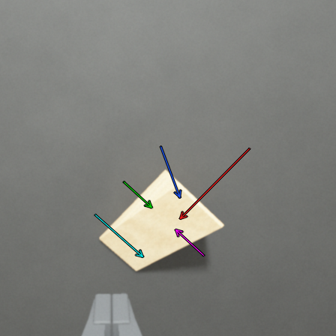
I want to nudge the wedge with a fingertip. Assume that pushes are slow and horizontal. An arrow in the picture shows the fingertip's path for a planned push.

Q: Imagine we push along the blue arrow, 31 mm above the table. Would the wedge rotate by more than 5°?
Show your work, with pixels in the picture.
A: The push goes from (160, 146) to (179, 197).
In the picture, it goes mostly down.
The center of mass is at (163, 217). Projected to the push's height, it's at (167, 224).
The push's line passes right of the center of mass.
Pushing down, right of the center of mass, turns it clockwise.
Answer: Yes
